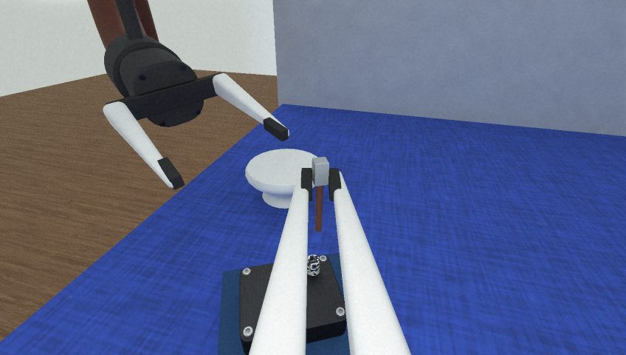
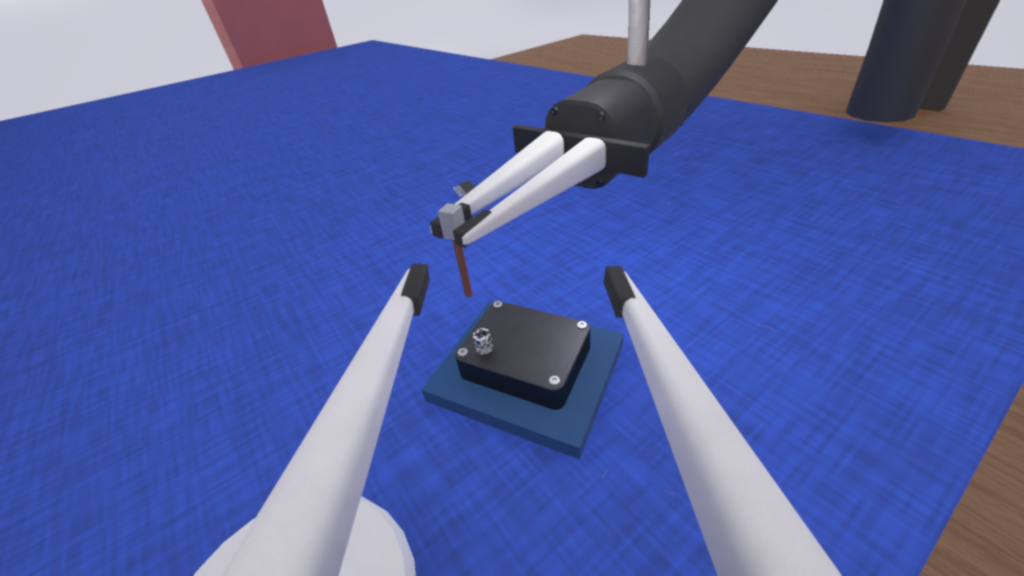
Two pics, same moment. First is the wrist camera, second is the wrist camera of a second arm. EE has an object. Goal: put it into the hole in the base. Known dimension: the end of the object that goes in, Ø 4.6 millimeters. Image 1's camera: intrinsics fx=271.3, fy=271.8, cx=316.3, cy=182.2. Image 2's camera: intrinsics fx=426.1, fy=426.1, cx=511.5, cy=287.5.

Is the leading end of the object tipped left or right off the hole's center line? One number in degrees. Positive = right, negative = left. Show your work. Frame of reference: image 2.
Leading end at (468, 295)
50 mm back along its center line: (451, 217)
If it were straight, that would be at (451, 217)
The difference has a component of 0.0 px left
At about 2.03 px/mm, that's 0.0 / 2.03 = 0.0 mm
Its top leans asin(0.0 / 50) = 0° that way
Answer: 0

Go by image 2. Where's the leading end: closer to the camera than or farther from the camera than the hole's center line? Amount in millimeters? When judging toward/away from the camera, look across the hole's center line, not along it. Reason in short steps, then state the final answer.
Image 2: leading end at (468, 295), hole at (481, 334)
Image 1: leading end at (318, 229), hole at (313, 259)
Let g be the gap along the axis, d the offset away from image 2's camera, and s the offset to the right in image 2
s ≈ -2.4 mm
In image 2 it looks 23.1 mm out along the axis: 0.72 g + 0.69 d = 23.1
In image 1 it looks 20.1 mm out along the axis: 0.66 g - 0.47 d - 0.59 s = 20.1
Solving: g = 29.9 mm, d = 2.3 mm
Answer: 2.3 mm farther

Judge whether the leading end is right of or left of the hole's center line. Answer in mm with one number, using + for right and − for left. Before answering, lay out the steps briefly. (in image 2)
Leading end at (468, 295), hole at (481, 334)
Gap along the axis ≈ 29.9 mm
Pushed straight in, it lands at (477, 332)
Its miss has a component of 4.0 px left
Scale that way ≈ 1.65 px/mm
Offset = 4.0 / 1.65 = 2.4 mm
Answer: -2.4
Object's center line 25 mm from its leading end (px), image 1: (319, 201)
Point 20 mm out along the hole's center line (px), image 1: (313, 240)
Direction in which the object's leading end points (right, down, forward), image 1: [-0.02, 0.84, 0.54]
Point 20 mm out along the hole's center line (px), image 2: (476, 309)
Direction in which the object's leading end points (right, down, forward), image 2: [0.11, 0.77, 0.62]
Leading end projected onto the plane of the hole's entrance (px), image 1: (317, 259)
